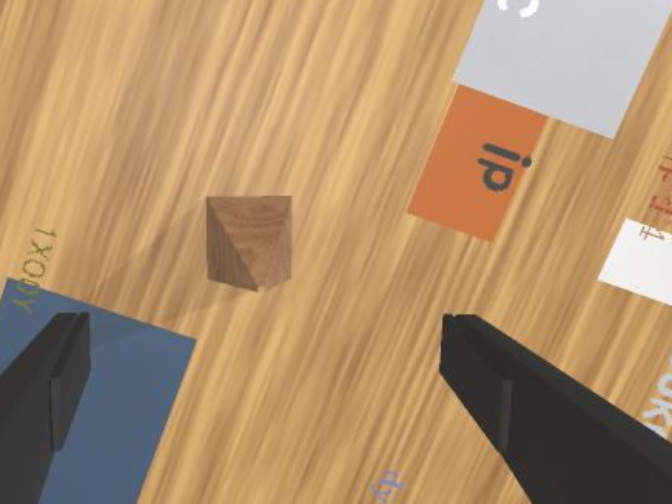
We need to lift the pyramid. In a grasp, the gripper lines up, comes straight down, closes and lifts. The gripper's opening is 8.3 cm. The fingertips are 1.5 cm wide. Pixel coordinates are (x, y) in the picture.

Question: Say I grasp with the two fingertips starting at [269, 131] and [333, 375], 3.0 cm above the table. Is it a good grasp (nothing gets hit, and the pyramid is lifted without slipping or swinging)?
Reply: No.
